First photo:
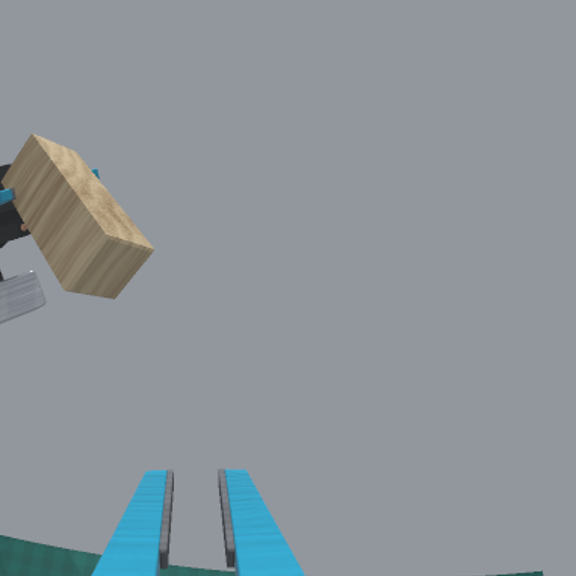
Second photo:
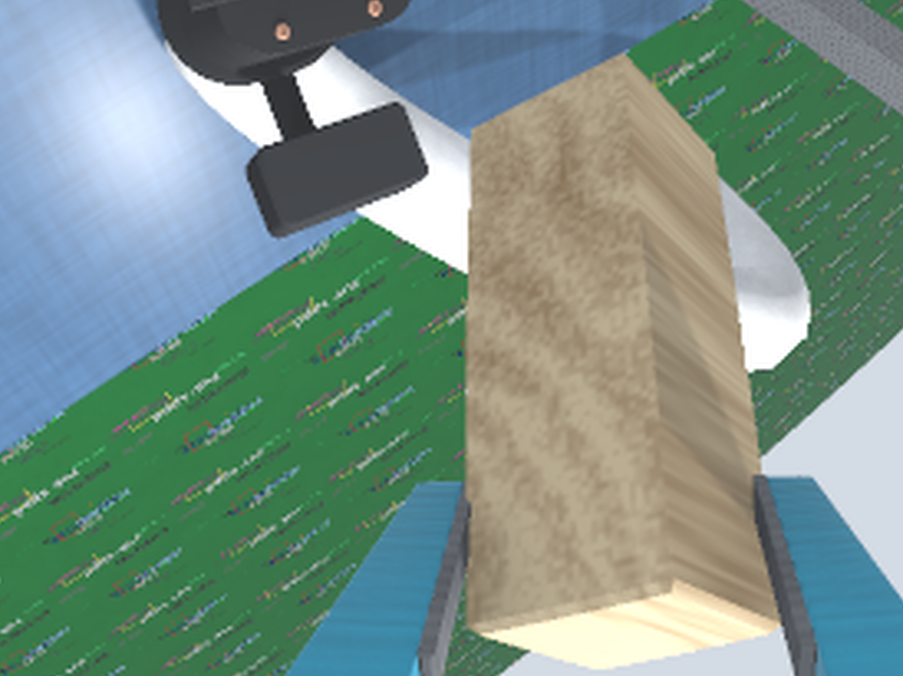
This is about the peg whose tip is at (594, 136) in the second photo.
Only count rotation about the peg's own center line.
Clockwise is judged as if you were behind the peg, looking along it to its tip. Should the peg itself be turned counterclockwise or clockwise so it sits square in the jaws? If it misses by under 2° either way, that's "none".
clockwise

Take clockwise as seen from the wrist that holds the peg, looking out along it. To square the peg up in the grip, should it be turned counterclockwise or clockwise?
clockwise
